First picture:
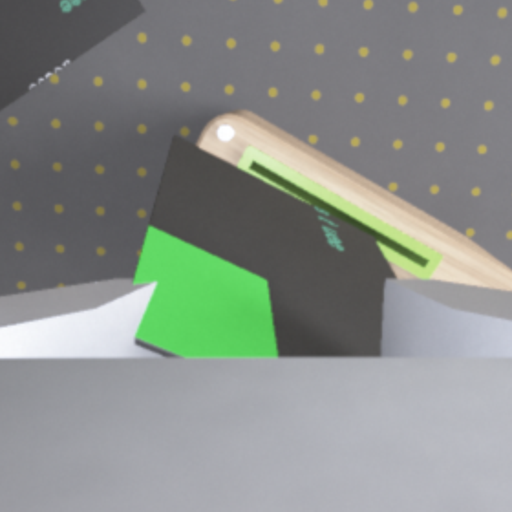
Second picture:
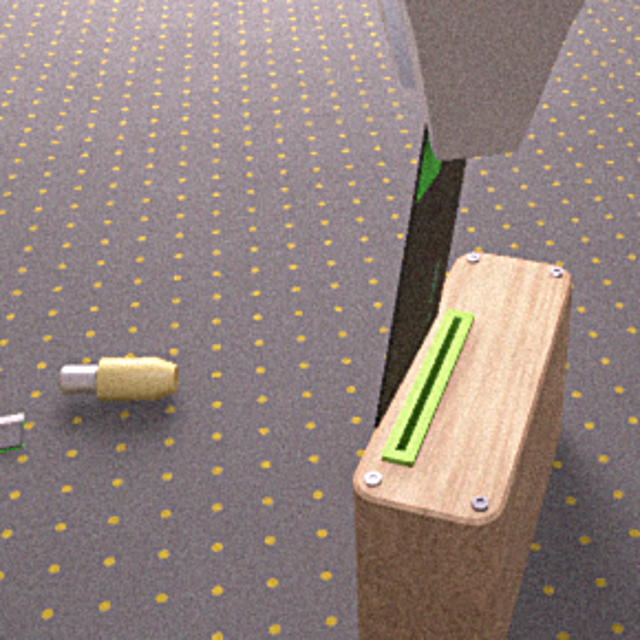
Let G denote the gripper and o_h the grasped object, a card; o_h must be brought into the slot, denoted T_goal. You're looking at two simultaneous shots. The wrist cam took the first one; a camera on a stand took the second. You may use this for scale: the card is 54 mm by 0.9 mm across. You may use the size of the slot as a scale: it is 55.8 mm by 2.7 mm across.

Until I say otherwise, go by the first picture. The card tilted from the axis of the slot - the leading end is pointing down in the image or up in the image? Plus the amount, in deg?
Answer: 10 deg up
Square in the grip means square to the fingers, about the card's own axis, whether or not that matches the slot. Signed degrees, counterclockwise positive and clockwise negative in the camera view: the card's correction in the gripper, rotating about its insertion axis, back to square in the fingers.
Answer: 29°
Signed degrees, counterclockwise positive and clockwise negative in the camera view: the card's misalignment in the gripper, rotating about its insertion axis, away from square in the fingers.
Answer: -29°
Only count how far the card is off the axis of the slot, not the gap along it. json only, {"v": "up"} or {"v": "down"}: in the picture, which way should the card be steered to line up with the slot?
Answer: {"v": "down"}
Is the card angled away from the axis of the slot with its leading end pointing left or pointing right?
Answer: Left
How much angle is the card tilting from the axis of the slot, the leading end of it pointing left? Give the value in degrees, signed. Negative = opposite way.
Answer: 4
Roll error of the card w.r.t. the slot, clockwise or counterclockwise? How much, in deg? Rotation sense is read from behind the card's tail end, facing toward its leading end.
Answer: 1 deg counterclockwise
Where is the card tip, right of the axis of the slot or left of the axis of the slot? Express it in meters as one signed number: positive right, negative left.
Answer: -0.0170
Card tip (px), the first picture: (278, 189)
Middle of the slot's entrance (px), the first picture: (340, 215)
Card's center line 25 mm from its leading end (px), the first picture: (288, 228)
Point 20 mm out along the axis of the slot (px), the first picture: (349, 230)
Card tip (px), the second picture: (408, 367)
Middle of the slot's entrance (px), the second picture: (431, 378)
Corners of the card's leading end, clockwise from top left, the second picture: (433, 317), (436, 318), (379, 426), (375, 425)
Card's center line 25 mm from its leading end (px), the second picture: (424, 279)
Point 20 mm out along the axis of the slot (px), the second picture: (432, 318)
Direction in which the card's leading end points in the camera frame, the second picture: [-0.16, 0.92, 0.35]
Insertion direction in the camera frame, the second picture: [-0.01, 0.89, 0.46]
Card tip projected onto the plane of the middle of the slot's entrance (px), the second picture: (409, 428)
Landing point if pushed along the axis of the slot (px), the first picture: (277, 178)
